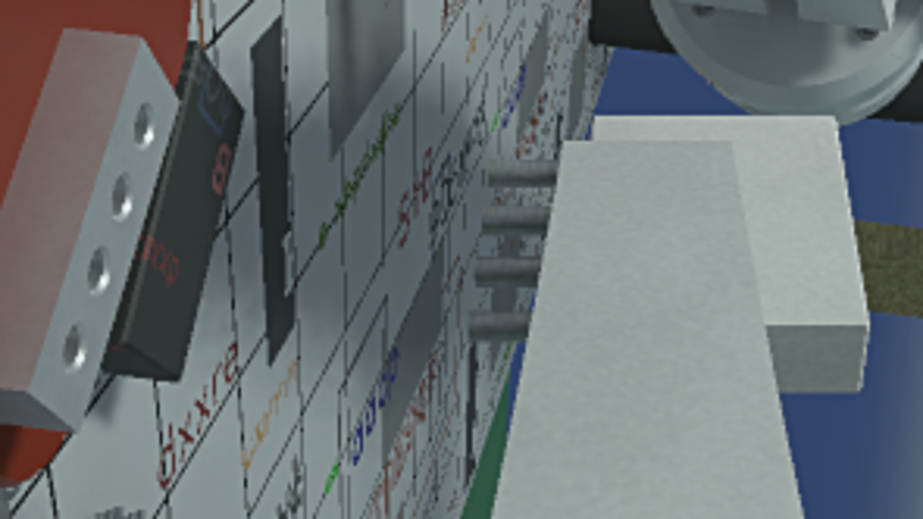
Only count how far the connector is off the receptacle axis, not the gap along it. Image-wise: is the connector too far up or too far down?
Too far up

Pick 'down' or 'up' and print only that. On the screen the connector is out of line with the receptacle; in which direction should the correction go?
down

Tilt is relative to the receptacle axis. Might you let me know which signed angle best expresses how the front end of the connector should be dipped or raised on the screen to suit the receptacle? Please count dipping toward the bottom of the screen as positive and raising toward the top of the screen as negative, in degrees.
-7°

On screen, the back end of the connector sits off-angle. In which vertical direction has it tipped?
Up

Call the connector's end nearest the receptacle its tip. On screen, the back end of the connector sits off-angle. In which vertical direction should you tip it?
Down

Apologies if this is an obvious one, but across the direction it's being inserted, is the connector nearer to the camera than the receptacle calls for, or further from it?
further

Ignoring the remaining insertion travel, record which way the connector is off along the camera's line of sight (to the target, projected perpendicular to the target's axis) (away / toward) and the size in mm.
Away, 9.0 mm

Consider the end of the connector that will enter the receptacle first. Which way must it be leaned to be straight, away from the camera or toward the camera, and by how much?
Away from the camera, 3°

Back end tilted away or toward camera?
away

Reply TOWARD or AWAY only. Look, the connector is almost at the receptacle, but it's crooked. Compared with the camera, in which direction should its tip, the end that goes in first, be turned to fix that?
AWAY
